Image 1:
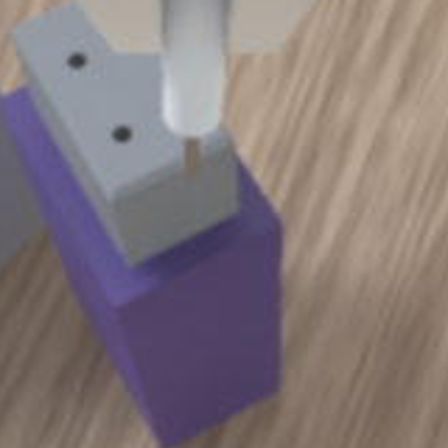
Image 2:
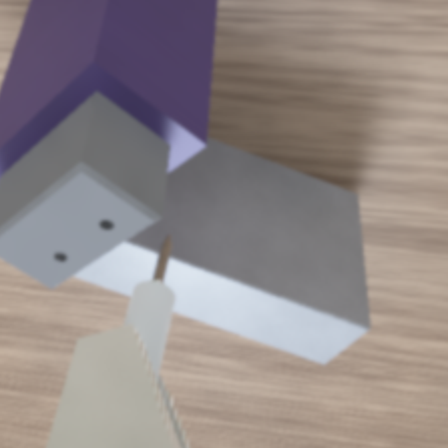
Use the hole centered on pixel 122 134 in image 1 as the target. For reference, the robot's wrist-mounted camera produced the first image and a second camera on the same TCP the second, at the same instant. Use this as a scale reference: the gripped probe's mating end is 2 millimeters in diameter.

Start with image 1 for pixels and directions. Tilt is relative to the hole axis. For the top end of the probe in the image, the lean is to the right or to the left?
right
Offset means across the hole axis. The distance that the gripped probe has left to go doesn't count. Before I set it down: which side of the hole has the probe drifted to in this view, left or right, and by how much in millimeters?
Right, 8.5 millimeters
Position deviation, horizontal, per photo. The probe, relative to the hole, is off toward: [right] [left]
Right
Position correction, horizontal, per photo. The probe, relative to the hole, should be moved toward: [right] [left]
Left
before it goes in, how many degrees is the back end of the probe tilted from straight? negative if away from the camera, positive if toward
-3°
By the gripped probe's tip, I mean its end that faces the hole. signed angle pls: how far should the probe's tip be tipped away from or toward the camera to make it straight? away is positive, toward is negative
+3°
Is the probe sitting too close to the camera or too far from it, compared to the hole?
Too close
